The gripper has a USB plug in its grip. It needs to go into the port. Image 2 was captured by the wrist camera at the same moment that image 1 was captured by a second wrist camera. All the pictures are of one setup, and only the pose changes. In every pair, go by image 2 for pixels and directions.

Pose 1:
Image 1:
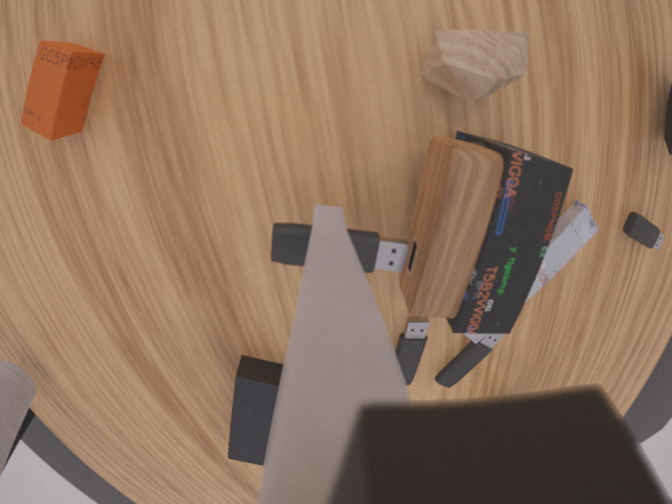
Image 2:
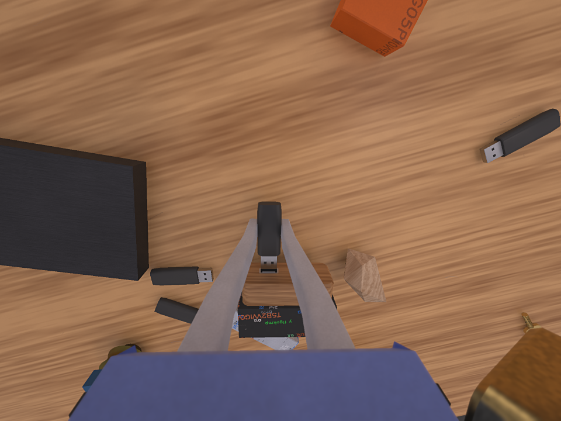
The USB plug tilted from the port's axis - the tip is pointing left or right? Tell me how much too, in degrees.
0°
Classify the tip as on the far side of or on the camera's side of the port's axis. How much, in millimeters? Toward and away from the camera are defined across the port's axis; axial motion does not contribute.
0.0 mm
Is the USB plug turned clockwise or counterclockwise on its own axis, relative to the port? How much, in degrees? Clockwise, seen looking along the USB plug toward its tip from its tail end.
0°
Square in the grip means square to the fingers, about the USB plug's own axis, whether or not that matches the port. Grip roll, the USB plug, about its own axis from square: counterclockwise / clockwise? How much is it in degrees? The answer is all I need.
0°
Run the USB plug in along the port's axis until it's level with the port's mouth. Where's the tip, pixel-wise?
(268, 270)

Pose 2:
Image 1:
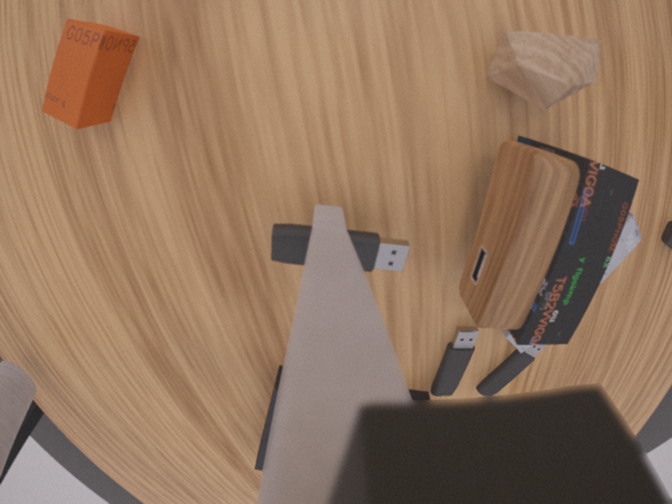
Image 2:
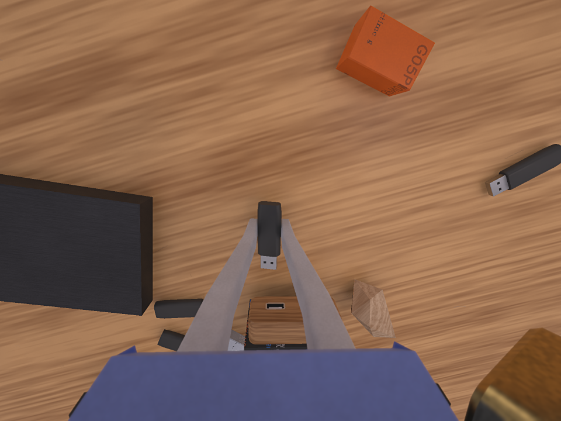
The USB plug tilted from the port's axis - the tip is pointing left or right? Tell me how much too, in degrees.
0°
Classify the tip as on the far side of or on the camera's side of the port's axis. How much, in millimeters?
Far side, 11.1 mm
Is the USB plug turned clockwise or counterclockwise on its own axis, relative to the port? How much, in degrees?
Clockwise, 10°
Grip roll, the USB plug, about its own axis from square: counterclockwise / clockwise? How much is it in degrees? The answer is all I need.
Clockwise, 10°
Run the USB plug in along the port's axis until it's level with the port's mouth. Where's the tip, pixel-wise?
(268, 295)

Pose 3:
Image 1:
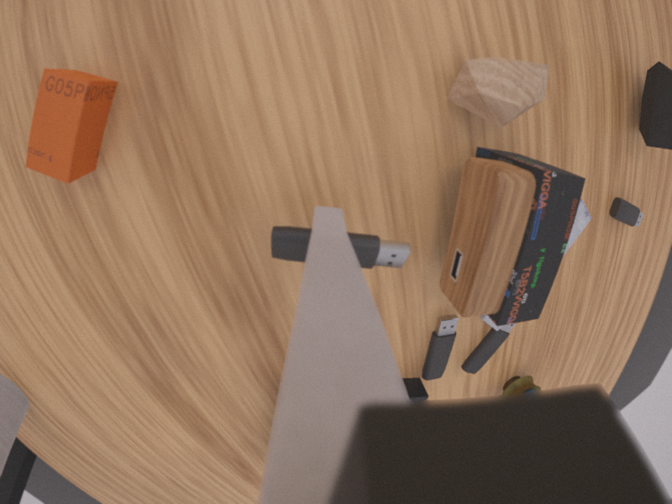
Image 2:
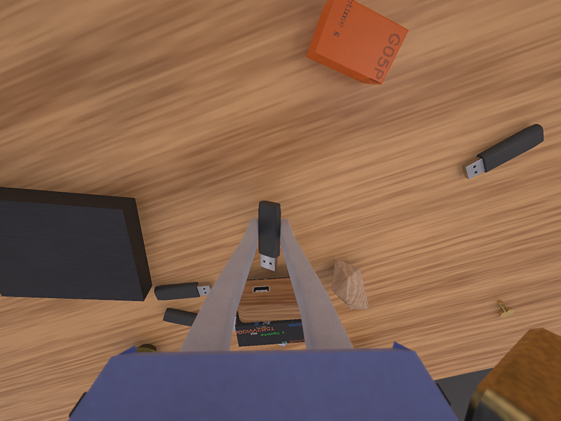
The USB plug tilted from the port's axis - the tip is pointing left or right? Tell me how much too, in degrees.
Left, 4°
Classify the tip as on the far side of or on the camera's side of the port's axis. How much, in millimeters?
Camera's side, 4.8 mm
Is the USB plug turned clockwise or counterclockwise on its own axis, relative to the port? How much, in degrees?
Clockwise, 31°
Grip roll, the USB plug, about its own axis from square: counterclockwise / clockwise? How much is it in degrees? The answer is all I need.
Clockwise, 30°
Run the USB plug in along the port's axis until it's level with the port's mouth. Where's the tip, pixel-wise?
(270, 292)

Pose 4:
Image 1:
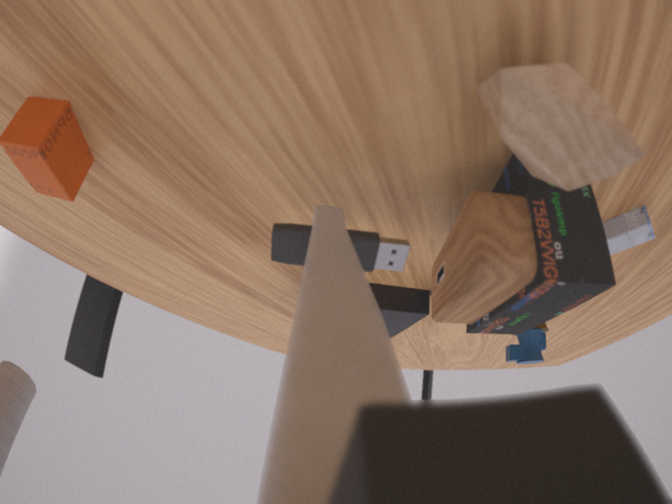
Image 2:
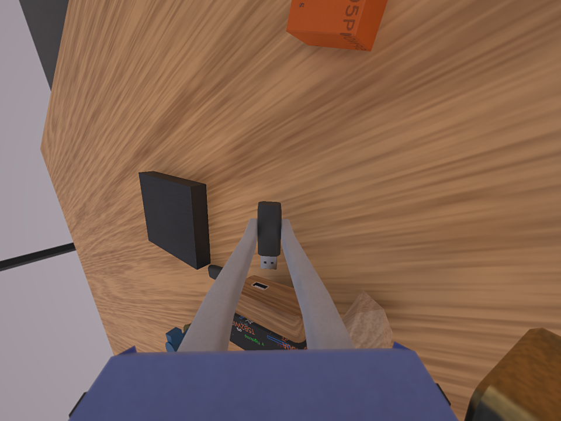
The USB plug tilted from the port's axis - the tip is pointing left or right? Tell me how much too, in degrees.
Left, 5°
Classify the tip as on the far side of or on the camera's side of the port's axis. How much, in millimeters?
Camera's side, 2.7 mm
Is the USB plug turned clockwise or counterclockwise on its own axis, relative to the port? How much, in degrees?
Counterclockwise, 33°
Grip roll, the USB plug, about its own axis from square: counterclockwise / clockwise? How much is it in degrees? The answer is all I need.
Clockwise, 6°
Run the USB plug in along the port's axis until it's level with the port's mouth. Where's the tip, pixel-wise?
(270, 286)

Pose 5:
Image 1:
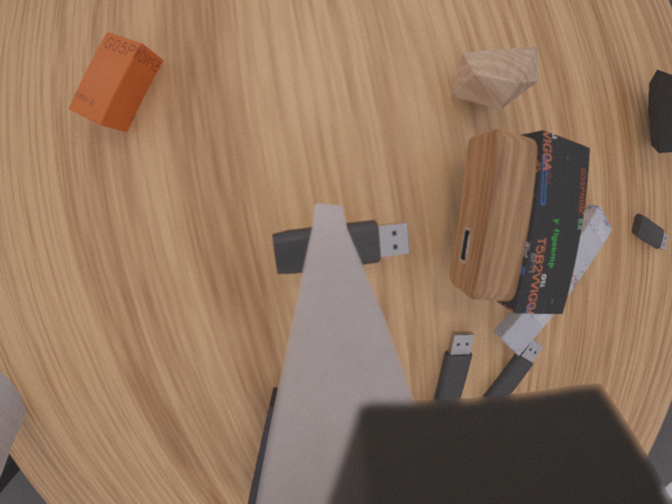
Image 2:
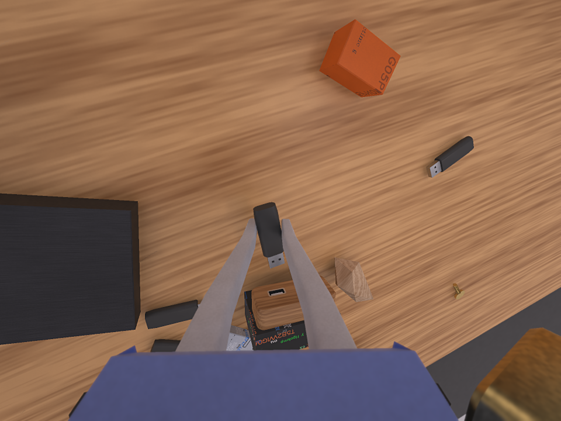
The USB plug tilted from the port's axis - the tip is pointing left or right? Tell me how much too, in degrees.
Right, 10°
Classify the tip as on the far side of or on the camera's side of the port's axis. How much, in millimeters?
Far side, 1.8 mm
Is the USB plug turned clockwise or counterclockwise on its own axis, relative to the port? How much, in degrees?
Counterclockwise, 1°
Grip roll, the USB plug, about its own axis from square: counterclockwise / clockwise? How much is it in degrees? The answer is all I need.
Counterclockwise, 18°
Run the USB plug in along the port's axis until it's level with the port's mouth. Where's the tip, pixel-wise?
(276, 290)

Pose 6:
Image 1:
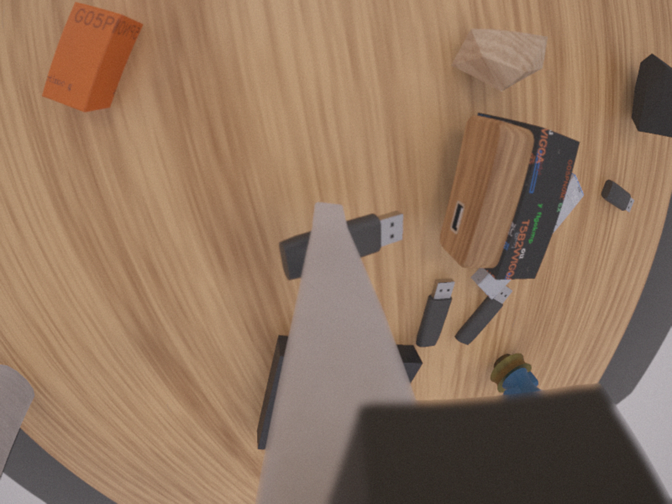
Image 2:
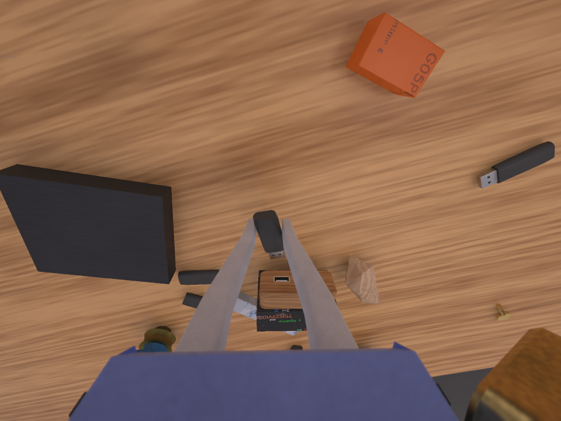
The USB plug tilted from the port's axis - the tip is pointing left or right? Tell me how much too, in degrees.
Right, 11°
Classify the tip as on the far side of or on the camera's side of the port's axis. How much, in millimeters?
Camera's side, 3.0 mm
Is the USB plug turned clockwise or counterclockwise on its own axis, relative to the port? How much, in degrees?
0°
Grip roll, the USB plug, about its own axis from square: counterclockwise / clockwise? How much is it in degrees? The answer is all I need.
Counterclockwise, 2°
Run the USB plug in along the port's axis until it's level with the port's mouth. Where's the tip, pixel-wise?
(276, 281)
